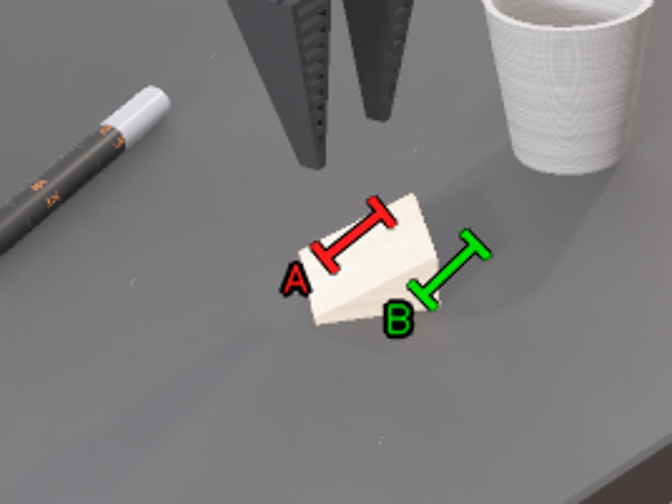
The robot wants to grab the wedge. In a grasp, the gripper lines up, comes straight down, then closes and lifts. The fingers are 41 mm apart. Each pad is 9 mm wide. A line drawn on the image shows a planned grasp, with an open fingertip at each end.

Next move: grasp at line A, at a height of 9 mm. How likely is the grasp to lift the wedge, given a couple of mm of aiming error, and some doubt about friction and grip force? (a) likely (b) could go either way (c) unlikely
c
